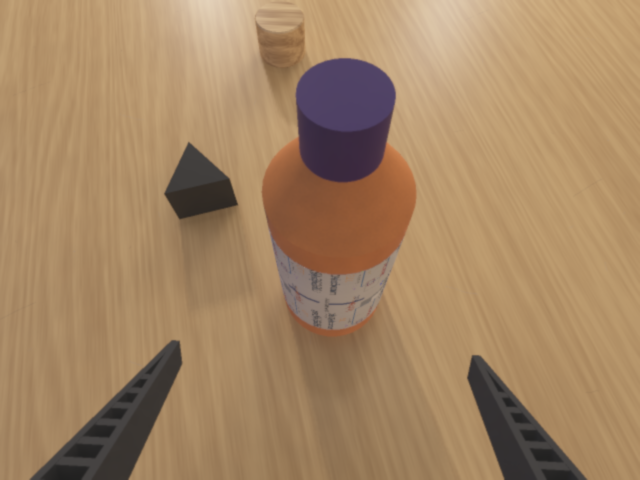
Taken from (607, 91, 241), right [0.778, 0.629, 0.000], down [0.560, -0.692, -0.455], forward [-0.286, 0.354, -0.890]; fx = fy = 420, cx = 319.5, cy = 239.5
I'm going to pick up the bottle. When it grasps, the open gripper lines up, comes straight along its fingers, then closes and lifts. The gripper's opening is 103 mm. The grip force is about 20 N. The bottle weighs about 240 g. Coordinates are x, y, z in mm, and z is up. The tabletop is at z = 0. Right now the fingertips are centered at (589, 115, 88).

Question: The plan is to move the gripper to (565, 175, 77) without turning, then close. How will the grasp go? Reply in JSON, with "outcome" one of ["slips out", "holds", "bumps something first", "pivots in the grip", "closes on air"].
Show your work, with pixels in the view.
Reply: Open fingertips: (250, 219) and (480, 228)
Their height above the table: 77 mm
Way in: clear.
The fingers overlap it by 45 mm from their tips.
Width at the pads: 57 mm
Once gripped, the pads press on it head-on.
Weight: about 240 g
Center of mass: (335, 240)
The pads can hold that.
Answer: {"outcome": "holds"}
